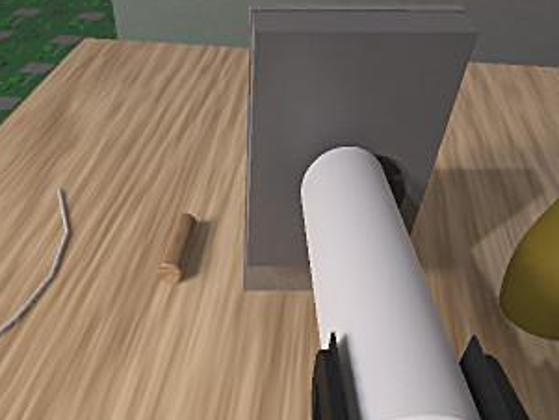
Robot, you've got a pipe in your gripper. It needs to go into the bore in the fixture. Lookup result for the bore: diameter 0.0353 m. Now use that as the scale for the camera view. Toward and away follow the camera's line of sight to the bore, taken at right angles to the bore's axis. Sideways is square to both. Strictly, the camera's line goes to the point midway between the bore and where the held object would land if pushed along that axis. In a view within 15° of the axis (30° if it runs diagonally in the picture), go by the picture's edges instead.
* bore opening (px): [364, 199]
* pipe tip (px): [342, 188]
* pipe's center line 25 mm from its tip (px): [350, 220]
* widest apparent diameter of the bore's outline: 88 px
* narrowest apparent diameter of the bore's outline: 69 px
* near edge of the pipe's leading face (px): [330, 150]
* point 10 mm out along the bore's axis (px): [368, 213]
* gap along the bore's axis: 0.007 m
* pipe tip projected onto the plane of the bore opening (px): [339, 180]
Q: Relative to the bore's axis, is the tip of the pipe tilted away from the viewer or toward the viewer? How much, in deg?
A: away, 4.8°
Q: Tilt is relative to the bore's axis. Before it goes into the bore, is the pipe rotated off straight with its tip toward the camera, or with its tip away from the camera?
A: It's rotated with its tip away from the camera.
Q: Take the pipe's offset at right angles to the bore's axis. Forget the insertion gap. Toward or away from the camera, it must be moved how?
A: Away from the camera
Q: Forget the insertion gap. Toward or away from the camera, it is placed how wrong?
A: Too much toward the camera
